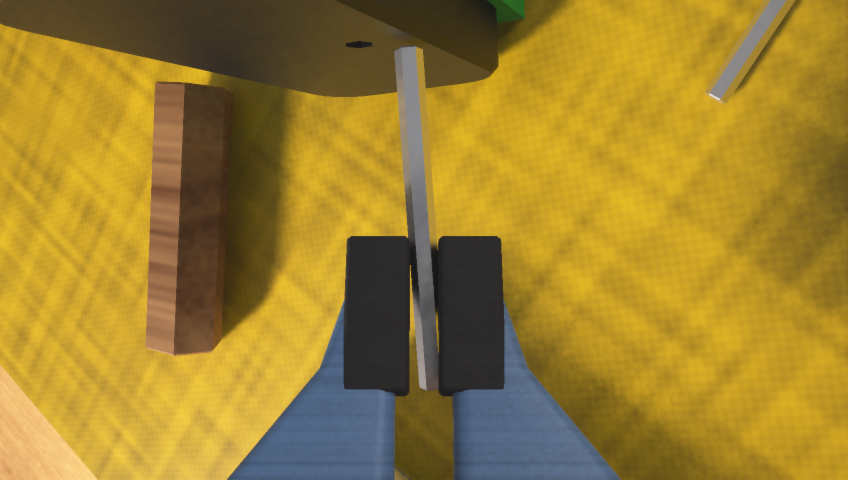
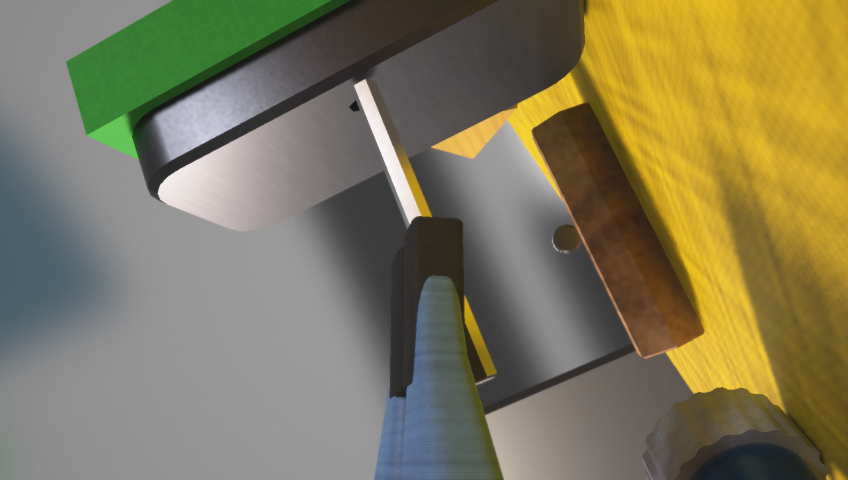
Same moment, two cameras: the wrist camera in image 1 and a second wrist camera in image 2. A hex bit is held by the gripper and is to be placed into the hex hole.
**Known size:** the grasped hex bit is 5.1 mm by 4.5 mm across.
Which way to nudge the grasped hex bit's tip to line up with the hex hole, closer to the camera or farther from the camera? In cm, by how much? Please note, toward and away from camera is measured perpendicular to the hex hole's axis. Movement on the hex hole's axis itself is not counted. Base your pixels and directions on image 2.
Farther, 0.86 cm
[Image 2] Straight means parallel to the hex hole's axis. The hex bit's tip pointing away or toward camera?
away
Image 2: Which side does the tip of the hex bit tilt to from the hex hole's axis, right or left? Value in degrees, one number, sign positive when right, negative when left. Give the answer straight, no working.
1
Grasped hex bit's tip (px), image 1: [408, 48]
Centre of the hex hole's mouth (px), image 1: [359, 44]
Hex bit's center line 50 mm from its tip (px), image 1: [429, 325]
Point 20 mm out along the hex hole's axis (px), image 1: [364, 156]
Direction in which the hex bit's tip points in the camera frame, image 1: [-0.07, -1.00, -0.03]
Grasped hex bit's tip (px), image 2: [363, 85]
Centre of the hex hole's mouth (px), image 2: [361, 104]
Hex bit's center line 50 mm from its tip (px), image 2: [458, 318]
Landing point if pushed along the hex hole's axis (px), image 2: [361, 80]
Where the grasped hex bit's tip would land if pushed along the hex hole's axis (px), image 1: [408, 41]
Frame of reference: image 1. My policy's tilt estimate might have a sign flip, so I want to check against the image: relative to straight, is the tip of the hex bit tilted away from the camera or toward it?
The tip is tilted away from the camera.
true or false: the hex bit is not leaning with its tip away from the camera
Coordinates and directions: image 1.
false
